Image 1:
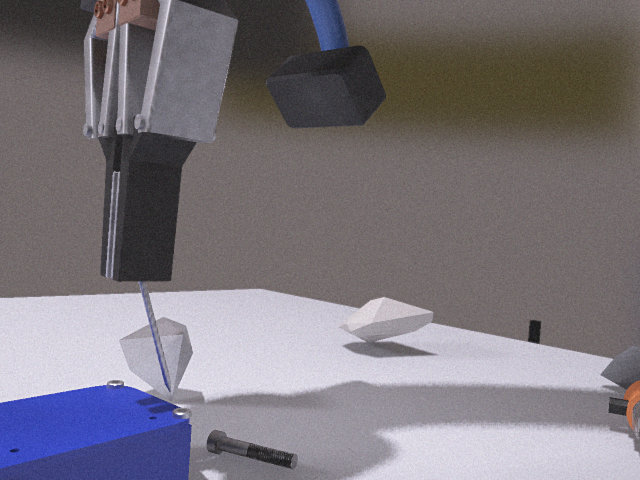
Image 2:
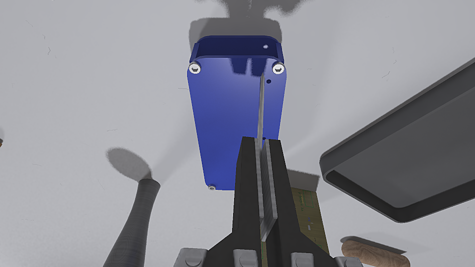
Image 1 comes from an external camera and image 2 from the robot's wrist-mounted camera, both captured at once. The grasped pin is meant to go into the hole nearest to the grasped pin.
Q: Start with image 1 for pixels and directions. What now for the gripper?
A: Swing the grasped pin's tail end 16.4° right and 7.6° away from the camera, pivoting on its tip. Shift the grasped pin 5.5 mm left and 9.2 mm towards the camera. Then push it straight in.
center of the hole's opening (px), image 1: (152, 418)
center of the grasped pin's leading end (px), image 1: (170, 392)
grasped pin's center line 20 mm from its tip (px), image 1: (157, 342)
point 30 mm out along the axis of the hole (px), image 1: (158, 334)
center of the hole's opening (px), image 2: (268, 81)
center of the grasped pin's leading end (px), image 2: (262, 72)
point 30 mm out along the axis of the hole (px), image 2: (272, 116)
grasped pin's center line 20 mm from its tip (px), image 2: (261, 104)
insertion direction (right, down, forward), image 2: [0.03, -0.71, 0.71]
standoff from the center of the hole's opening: 6.5 mm
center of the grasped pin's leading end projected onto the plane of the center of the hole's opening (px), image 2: (262, 66)
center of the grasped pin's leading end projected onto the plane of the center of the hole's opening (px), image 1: (169, 409)
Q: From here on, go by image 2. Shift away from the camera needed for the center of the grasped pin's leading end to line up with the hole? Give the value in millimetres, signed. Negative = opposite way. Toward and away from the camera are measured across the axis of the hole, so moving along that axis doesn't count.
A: 10.3
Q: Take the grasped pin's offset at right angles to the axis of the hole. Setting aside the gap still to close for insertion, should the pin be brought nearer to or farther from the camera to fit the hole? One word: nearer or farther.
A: farther
